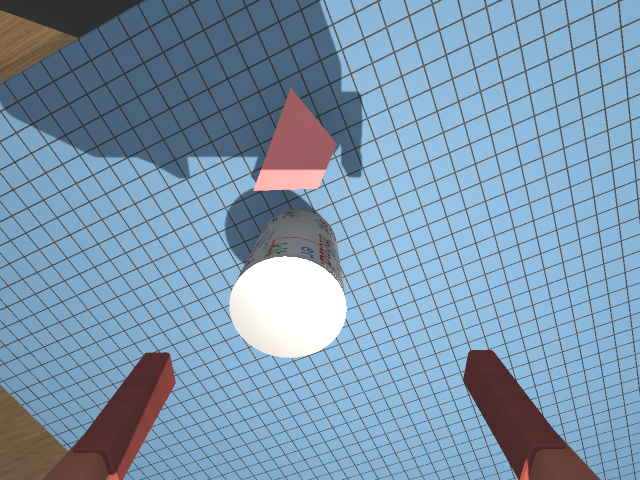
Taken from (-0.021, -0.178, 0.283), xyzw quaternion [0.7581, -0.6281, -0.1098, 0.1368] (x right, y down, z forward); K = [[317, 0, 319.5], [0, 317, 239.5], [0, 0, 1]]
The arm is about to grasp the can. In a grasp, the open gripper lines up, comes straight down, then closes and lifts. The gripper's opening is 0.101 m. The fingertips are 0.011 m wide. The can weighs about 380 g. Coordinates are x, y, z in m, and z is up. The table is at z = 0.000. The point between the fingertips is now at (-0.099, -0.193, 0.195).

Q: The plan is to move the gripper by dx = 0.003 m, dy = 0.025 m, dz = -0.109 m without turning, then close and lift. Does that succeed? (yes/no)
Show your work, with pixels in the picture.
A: Open fingertips: (205, 238) and (359, 237)
Their height above the table: 0.086 m
Way in: clear.
The fingers overlap it by 0.024 m from their tips.
They only catch its edge, so the first finger pushes it aside.
Answer: no
